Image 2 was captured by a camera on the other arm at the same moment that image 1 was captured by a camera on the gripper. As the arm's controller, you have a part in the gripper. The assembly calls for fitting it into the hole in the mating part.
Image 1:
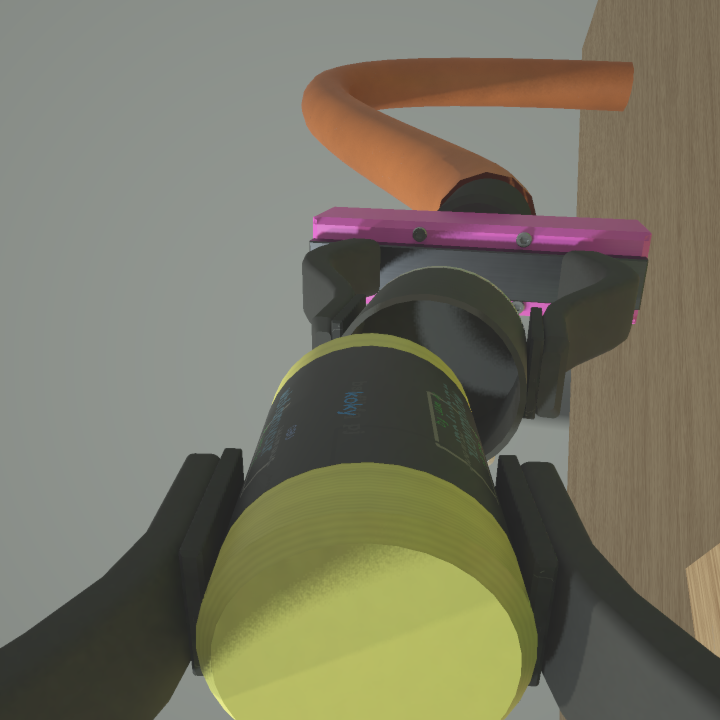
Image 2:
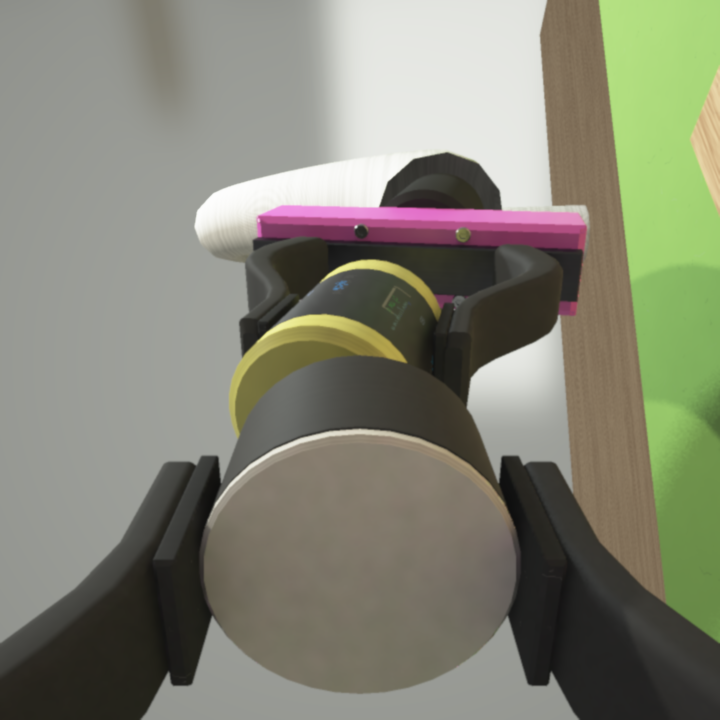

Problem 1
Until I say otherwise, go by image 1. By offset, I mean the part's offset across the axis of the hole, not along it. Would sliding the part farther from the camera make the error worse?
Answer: Yes

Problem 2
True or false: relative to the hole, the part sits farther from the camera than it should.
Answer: True

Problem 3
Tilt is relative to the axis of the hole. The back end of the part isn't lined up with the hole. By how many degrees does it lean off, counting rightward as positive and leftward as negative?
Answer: +11.9°

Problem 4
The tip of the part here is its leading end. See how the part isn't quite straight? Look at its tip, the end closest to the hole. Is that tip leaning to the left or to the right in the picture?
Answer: Left

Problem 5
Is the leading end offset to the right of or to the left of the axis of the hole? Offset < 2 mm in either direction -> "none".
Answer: left

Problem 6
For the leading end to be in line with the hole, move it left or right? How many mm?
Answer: right, 6.8 mm
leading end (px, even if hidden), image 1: [370, 422]
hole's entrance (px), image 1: [424, 389]
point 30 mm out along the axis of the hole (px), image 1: [395, 469]
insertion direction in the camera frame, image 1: [0.24, -0.36, 0.90]
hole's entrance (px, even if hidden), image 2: [360, 471]
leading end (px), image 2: [317, 422]
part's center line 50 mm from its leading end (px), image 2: [373, 329]
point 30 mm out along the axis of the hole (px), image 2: [360, 390]
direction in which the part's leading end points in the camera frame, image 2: [-0.22, 0.37, -0.90]
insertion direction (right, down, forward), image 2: [0.00, 0.37, -0.93]
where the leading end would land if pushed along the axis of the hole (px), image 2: [311, 466]
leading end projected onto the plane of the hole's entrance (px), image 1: [387, 389]

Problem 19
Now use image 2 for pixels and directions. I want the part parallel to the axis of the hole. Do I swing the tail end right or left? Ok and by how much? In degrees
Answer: left, 12.4°
